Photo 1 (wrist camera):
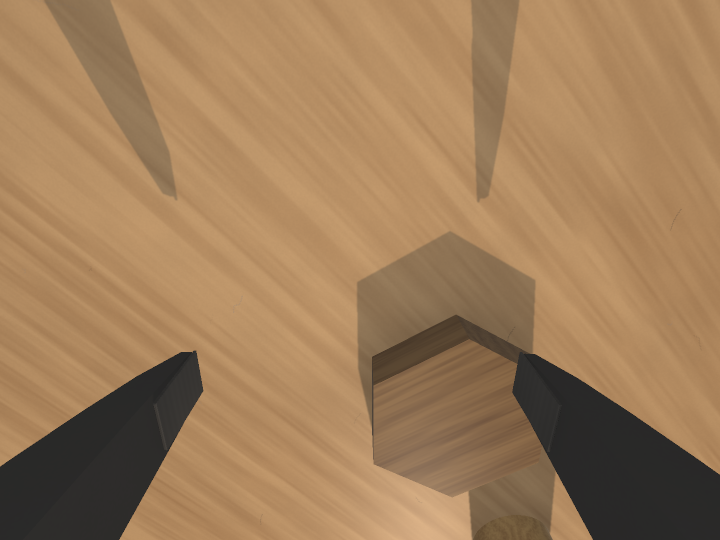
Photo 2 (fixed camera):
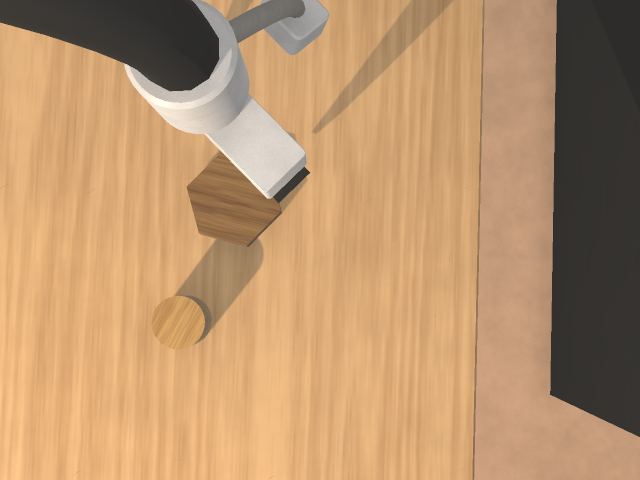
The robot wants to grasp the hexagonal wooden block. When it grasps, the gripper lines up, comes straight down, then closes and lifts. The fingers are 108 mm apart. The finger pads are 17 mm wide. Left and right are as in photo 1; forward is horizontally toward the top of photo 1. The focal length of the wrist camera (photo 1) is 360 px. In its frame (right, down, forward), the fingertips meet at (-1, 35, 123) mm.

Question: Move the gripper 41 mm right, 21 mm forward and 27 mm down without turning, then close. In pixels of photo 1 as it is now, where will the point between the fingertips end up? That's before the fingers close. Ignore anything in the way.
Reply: (463, 285)

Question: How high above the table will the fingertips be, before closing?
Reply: 6 mm

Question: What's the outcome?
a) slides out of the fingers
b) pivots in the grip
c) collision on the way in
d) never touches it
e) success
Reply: d

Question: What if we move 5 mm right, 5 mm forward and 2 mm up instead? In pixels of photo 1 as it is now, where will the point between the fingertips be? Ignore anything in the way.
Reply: (371, 362)

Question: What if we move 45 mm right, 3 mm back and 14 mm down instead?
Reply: (474, 354)
